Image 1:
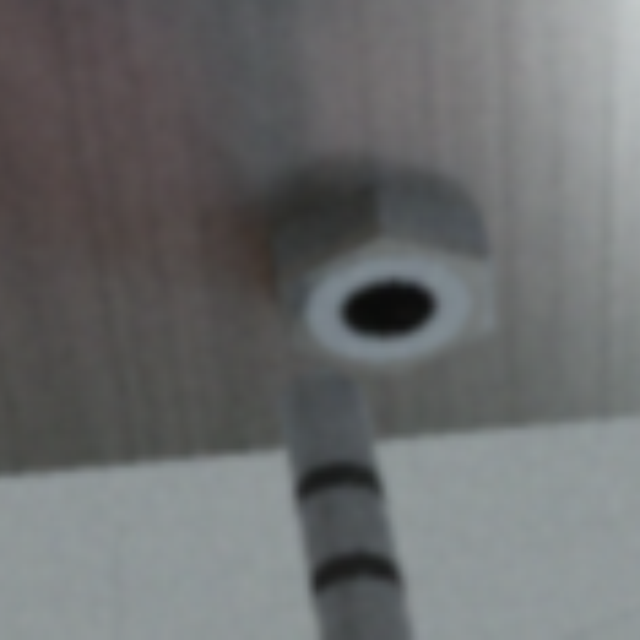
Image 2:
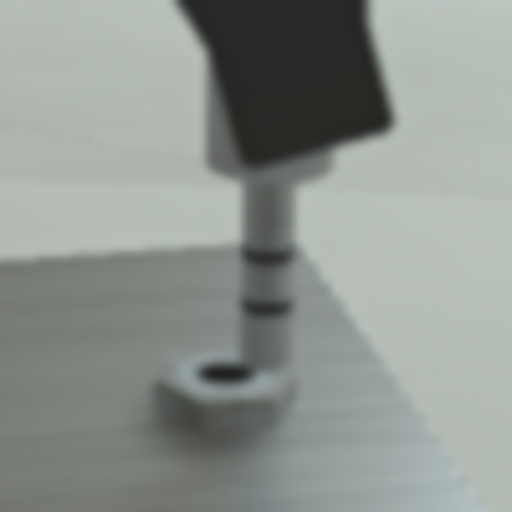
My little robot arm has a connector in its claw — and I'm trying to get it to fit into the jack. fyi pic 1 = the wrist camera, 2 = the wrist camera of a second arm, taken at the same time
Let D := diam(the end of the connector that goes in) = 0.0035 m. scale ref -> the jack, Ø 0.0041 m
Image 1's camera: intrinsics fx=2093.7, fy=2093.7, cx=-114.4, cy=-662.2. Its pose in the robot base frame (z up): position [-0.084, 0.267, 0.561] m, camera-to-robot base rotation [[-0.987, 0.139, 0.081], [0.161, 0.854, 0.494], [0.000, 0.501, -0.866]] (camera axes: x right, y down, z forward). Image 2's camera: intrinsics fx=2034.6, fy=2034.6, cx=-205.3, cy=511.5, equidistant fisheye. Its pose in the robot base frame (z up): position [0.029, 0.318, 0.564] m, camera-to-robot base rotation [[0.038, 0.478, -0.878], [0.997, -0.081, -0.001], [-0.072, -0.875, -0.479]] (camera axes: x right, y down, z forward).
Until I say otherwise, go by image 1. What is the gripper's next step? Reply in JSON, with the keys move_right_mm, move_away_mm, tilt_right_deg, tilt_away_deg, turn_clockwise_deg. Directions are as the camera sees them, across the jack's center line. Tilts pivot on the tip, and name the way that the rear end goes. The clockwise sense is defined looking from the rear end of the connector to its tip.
{"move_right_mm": 3.4, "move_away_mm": -1.6, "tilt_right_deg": 0, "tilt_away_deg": 0, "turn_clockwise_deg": 0}
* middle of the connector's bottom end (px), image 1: [319, 388]
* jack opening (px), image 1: [388, 308]
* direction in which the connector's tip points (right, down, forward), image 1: [0.00, -0.50, 0.87]
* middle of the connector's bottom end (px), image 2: [264, 366]
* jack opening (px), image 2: [225, 374]
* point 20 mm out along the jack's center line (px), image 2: [229, 87]
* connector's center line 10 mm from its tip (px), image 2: [268, 222]
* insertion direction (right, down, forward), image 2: [0.07, 0.87, 0.48]
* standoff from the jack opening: 2.0 mm
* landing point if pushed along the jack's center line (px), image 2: [263, 393]
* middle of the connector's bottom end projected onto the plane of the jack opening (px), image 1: [310, 343]
